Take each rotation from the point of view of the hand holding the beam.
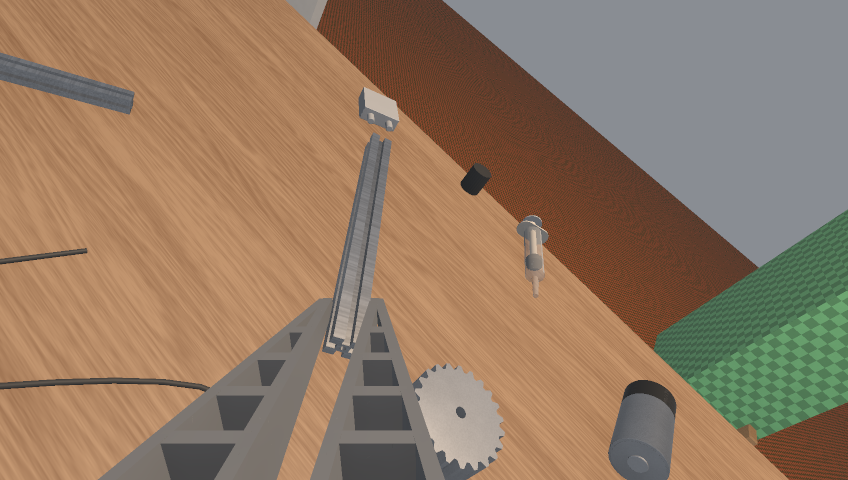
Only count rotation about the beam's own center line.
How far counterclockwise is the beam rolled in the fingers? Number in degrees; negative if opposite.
-30
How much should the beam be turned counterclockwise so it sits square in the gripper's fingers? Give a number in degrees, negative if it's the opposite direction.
30
